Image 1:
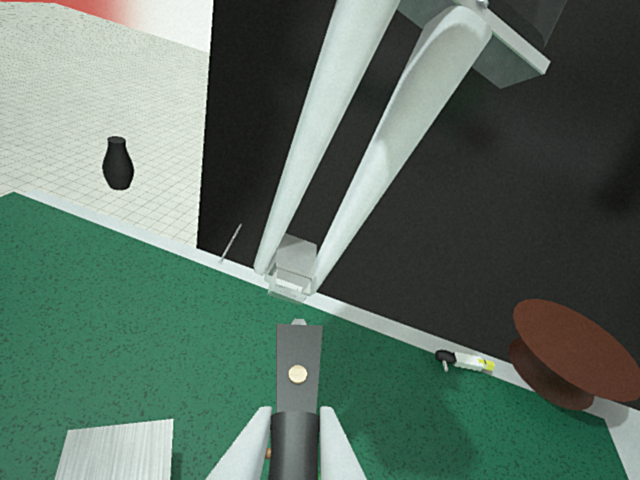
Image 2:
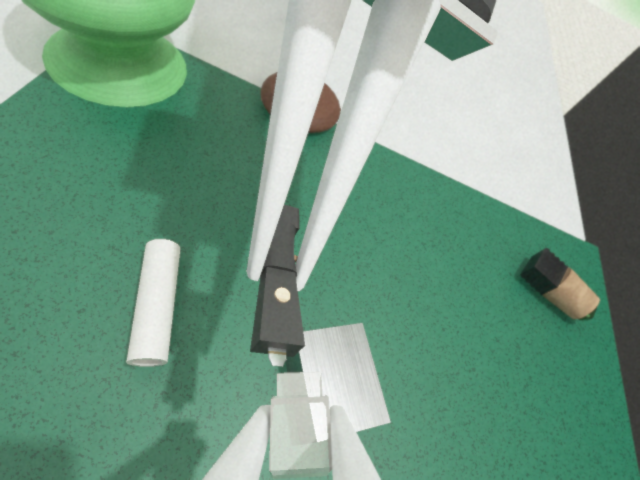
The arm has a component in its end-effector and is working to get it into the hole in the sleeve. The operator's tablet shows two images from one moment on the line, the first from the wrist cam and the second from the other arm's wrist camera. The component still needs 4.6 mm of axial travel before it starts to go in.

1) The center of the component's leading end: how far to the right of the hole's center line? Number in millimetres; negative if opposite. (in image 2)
-6.2
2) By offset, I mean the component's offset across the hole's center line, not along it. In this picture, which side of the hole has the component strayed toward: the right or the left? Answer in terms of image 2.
It has strayed toward the left.
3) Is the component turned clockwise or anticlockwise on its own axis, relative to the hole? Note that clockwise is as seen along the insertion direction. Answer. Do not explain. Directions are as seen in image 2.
Anticlockwise
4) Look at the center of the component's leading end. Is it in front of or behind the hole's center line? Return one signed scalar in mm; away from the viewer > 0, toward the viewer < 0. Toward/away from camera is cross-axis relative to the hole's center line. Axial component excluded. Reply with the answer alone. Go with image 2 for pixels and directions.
+4.8
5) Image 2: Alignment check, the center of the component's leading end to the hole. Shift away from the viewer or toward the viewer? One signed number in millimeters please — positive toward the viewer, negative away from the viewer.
+4.8
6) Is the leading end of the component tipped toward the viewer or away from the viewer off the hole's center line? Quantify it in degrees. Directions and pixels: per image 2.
Toward, 1°
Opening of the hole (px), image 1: (288, 294)
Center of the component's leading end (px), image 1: (299, 319)
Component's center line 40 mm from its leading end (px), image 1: (294, 450)
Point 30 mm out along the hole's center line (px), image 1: (283, 380)
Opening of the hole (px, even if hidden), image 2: (298, 376)
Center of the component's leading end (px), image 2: (277, 366)
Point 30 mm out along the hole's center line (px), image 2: (296, 283)
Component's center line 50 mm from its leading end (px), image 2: (277, 235)
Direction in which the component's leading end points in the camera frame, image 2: [0.07, 0.79, -0.61]
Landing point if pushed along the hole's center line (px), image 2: (277, 382)
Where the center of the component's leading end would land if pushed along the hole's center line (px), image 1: (299, 308)
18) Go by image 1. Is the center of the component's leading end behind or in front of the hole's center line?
Behind
